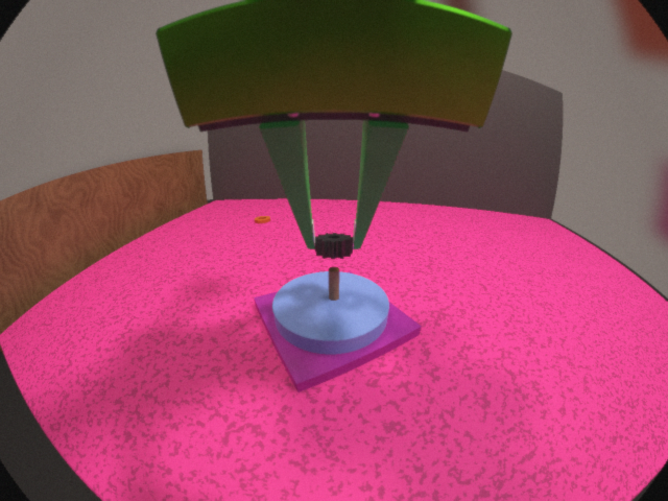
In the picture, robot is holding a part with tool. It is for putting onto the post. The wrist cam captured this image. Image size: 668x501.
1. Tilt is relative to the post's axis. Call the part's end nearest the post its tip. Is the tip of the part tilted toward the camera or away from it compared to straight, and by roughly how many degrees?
Toward the camera, 6.5°

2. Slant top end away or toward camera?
toward

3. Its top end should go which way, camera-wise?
Toward the camera.
